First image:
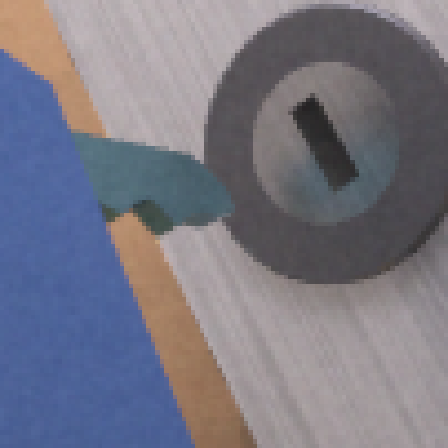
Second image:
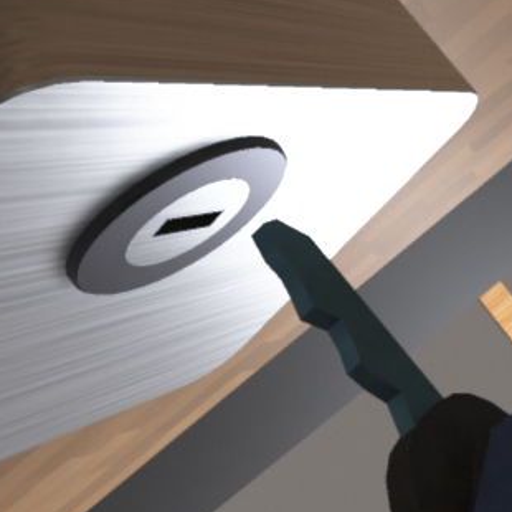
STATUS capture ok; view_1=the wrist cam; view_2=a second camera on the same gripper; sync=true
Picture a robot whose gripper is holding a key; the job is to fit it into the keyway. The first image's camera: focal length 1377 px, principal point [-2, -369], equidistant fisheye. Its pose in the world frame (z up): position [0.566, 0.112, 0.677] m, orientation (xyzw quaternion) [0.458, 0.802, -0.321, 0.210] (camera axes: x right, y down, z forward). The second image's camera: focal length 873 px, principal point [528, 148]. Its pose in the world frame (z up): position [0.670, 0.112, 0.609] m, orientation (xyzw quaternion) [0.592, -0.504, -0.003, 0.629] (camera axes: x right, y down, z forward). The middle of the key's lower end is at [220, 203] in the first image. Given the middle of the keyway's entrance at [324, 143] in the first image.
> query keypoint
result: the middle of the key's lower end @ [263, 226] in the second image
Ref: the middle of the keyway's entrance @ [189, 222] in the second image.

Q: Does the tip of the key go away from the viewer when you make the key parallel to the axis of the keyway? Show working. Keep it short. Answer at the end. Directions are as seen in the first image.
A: Tip at [220, 203]
10 mm back along its center line: [147, 192]
If it were straight, that would be at [150, 205]
The difference has a component of 4.5 px away from the viewer
At about 11.59 px/mm, that's 4.5 / 11.59 = 0.4 mm
Its tail end leans asin(0.4 / 10) = 2° that way, so its tip points toward the viewer
Answer: yes
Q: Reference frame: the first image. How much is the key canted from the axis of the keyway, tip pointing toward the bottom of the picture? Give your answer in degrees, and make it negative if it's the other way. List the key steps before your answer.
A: Tip at [220, 203]
10 mm back along its center line: [147, 192]
If it were straight, that would be at [150, 205]
The difference has a component of 12.3 px toward the top of the picture
At about 13.47 px/mm, that's 12.3 / 13.47 = 0.9 mm
Its tail end leans asin(0.9 / 10) = 5° that way, so its tip points toward the bottom of the picture
Answer: +5
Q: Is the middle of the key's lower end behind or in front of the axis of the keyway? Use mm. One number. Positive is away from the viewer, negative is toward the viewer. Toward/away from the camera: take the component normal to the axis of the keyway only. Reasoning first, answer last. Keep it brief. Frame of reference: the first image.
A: The first image: tip at [220, 203], keyway at [324, 143]
The second image: tip at [263, 226], keyway at [189, 222]
Let g be the gap along the axis, d the offset away from the first image's camera, and s the offset downward in the first image
s ≈ 4.9 mm
In the first image it looks 7.8 mm out along the axis: 0.44 g + 0.9 d - 0.04 s = 7.8
In the second image it looks 4.1 mm out along the axis: 0.93 g - 0.04 d - 0.36 s = 4.1
Solving: g = 6.5 mm, d = 5.7 mm
Answer: +5.7
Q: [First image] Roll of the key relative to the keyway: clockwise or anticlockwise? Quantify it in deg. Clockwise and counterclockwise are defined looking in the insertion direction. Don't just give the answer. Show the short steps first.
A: Across its tip, its midline runs from [215, 191] to [225, 215]
Matched to the keyway, that would run from [215, 191] to [225, 215]
So it's rolled about 0°
Answer: 0 degrees
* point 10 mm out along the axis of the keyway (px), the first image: [266, 141]
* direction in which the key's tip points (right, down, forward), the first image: [0.65, 0.40, 0.64]
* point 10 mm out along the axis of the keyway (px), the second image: [245, 300]
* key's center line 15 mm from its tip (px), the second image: [363, 349]
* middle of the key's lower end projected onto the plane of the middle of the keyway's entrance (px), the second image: [224, 174]
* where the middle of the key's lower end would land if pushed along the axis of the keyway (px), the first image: [260, 202]
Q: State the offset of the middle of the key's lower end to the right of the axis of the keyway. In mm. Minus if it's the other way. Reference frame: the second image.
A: +5.3
